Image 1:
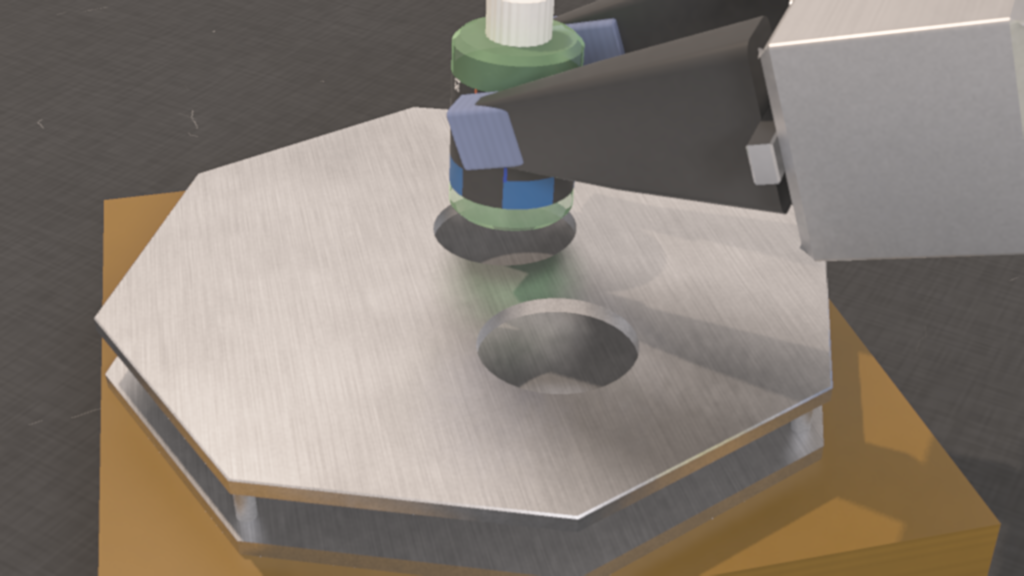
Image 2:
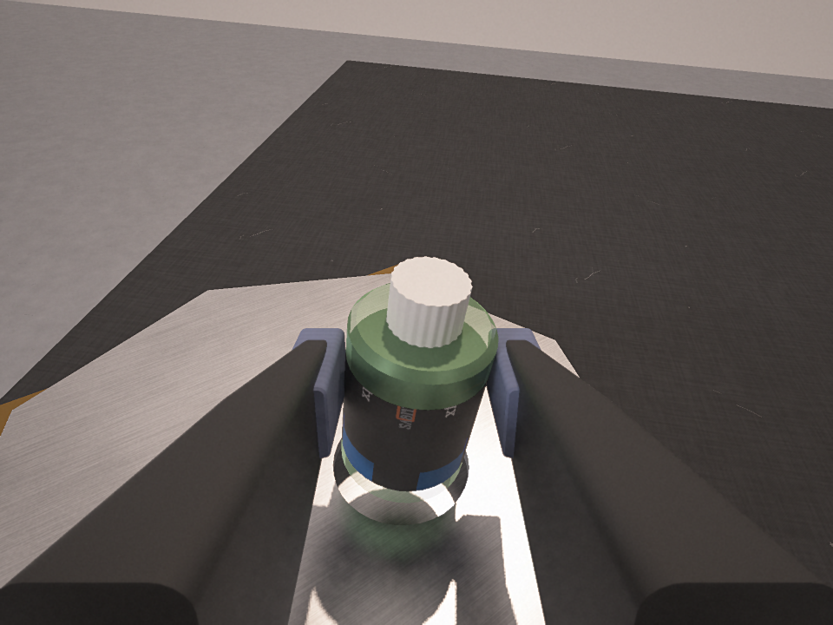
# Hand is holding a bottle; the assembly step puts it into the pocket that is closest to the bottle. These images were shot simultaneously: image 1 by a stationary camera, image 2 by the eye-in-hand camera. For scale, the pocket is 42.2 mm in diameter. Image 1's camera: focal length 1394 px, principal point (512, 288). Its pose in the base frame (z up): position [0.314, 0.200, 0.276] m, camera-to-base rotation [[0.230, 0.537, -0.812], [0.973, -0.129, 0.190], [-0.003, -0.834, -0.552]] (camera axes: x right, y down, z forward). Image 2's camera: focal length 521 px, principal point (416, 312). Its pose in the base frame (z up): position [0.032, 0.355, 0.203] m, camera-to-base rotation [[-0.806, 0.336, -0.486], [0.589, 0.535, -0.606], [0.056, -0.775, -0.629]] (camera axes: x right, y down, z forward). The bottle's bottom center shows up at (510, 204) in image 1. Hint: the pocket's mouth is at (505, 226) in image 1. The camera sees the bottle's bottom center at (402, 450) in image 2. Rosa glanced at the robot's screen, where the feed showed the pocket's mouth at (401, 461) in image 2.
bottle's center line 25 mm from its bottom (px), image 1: (514, 125)
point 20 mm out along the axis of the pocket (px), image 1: (504, 166)
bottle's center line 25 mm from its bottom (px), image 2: (411, 395)
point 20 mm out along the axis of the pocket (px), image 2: (404, 419)
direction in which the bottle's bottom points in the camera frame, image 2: [-0.12, 0.76, 0.64]
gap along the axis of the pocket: 7.9 mm
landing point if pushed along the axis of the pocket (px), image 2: (401, 466)
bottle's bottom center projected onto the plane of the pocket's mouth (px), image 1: (510, 228)

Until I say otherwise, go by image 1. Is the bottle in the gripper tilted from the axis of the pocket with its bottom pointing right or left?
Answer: left

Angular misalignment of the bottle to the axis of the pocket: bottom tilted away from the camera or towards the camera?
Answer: towards

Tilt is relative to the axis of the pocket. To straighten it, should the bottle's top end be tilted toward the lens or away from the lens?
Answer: Toward the lens, 3 degrees.

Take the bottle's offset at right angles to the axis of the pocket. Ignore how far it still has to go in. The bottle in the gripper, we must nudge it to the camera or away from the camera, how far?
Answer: Away from the camera, 0.9 mm.

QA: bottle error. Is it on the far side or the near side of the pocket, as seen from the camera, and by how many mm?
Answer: Near side, 0.9 mm
